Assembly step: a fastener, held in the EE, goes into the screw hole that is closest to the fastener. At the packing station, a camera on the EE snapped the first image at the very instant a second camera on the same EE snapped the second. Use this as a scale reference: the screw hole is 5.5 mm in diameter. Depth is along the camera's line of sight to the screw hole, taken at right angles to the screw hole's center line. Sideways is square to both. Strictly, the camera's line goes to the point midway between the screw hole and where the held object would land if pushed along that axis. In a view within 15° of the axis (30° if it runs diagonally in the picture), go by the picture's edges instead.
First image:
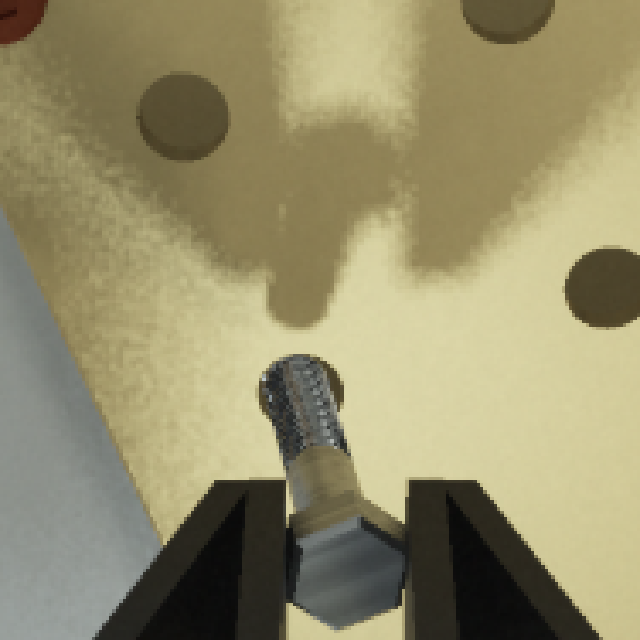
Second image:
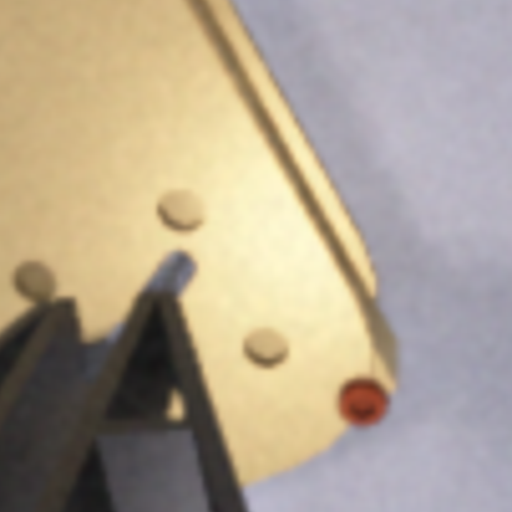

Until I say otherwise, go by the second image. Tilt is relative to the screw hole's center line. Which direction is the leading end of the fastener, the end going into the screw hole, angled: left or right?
right
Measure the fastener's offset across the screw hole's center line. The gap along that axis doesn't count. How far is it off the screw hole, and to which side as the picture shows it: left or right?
2 mm to the right
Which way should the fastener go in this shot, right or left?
It should go left.
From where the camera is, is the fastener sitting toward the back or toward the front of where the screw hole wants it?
back
